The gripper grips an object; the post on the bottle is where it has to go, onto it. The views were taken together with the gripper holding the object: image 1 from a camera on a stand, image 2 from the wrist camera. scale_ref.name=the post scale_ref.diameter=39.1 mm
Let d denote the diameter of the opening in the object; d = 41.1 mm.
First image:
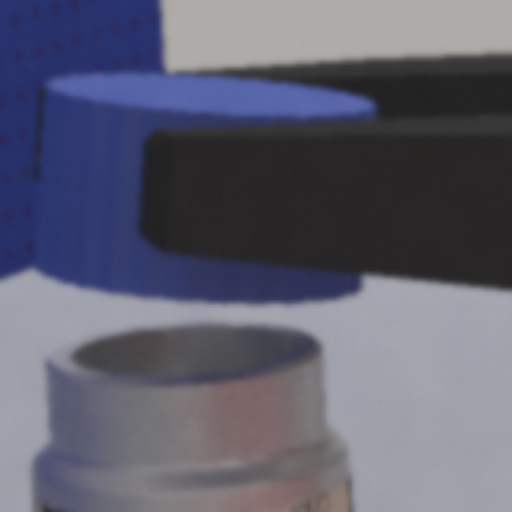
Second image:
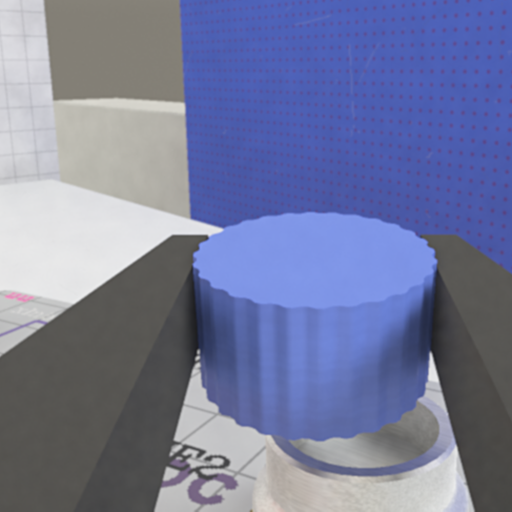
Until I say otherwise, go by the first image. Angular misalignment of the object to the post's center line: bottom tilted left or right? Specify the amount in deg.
7 deg left

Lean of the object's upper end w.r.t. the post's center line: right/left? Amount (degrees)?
7 deg right

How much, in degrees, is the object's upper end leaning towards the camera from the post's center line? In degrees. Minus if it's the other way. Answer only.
-2

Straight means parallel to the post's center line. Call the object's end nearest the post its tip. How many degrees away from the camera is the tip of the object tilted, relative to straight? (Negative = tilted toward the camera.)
-2°

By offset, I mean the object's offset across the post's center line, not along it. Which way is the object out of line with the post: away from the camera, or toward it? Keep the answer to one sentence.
It is out of line toward the camera.

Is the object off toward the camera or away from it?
toward
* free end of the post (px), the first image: (184, 349)
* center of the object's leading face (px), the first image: (198, 277)
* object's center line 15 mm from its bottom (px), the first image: (205, 169)
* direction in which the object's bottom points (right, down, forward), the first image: [-0.07, 0.99, 0.14]
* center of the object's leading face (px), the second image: (314, 368)
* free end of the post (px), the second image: (360, 422)
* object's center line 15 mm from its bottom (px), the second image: (314, 301)
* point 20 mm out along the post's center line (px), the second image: (361, 331)
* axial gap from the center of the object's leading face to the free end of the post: 12.0 mm
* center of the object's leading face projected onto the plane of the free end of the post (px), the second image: (314, 422)
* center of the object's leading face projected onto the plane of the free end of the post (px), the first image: (203, 362)
